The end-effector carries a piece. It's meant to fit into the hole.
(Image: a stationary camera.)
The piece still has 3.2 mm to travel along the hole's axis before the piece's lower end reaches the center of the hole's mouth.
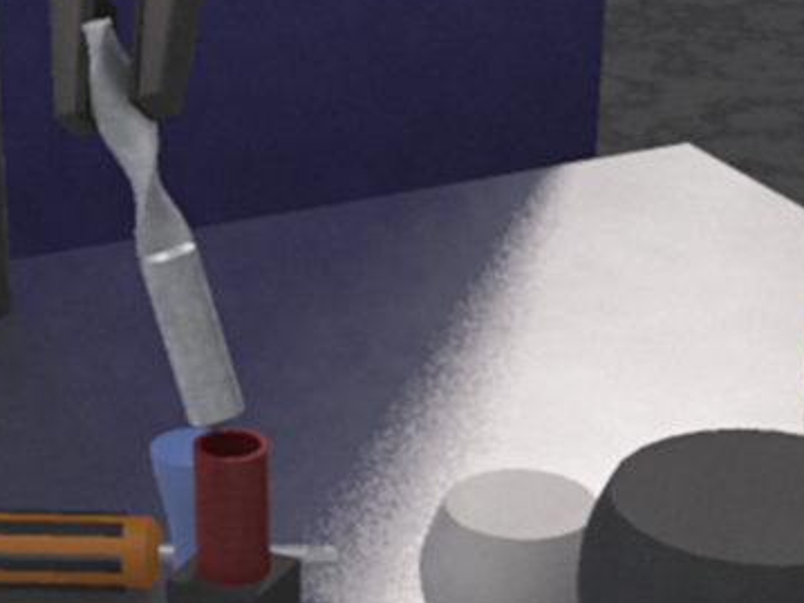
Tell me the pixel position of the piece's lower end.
(218, 420)
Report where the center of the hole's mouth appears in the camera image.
(230, 444)
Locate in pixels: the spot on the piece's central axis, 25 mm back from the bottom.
(185, 313)
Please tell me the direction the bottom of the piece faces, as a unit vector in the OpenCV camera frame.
[0.27, 0.88, 0.40]
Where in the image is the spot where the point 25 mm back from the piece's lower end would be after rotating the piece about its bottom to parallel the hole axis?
(215, 315)
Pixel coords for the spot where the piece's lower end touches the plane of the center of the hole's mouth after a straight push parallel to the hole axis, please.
(219, 433)
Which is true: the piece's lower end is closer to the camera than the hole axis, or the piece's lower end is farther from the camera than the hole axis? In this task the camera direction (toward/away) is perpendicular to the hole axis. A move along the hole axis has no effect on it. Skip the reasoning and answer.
farther
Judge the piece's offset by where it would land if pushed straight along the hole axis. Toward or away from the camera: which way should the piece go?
Toward the camera
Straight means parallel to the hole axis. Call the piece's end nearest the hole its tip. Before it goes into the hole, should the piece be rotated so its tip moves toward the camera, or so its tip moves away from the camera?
It should be rotated so its tip moves away from the camera.
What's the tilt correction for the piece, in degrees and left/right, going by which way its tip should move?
15.2° left
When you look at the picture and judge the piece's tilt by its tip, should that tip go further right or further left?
The tip should go further left.
